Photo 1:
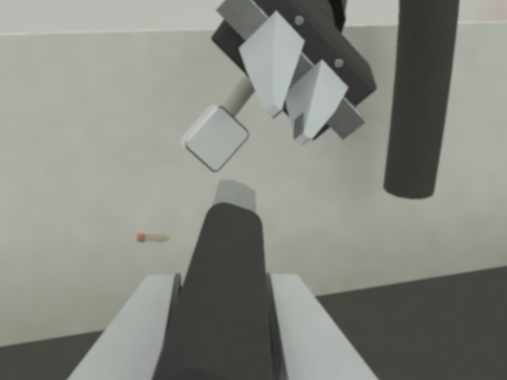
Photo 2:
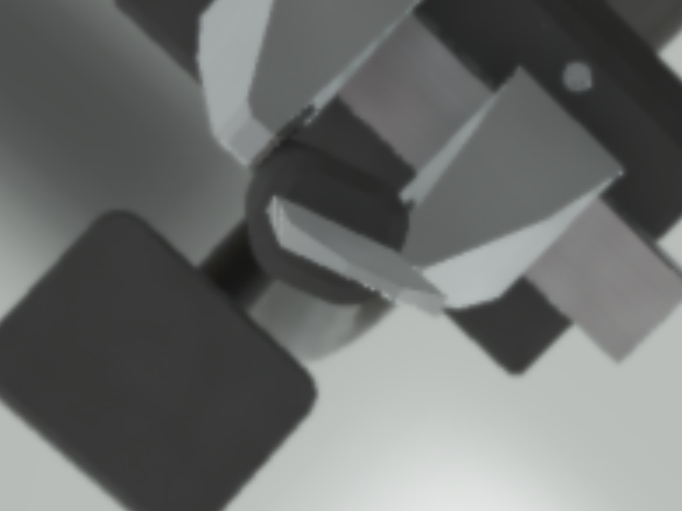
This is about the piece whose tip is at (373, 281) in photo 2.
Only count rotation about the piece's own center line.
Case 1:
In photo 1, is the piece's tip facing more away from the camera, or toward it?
Away
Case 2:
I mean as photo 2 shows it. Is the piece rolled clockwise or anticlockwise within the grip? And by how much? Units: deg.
Anticlockwise, 18 degrees
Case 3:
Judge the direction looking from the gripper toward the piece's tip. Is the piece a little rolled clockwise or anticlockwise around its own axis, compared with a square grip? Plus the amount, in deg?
Clockwise, 18 degrees
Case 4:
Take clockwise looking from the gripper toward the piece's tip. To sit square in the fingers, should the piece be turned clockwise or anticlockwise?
Anticlockwise
